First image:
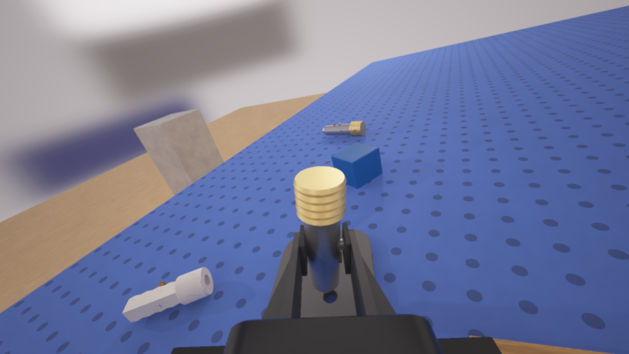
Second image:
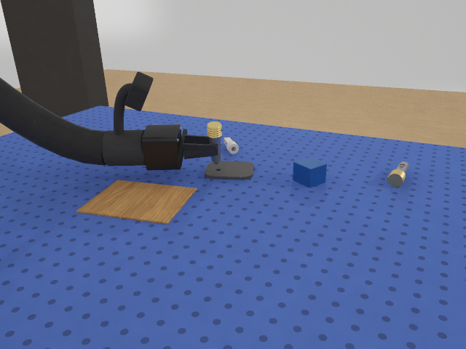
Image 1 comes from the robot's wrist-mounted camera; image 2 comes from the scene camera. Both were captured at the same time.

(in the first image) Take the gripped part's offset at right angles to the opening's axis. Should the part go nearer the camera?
No
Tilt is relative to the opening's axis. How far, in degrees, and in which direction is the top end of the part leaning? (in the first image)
10.5° to the right
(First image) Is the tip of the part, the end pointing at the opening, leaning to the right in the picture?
No
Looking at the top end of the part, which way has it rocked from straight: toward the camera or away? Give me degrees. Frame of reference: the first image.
Toward the camera, 2.7°
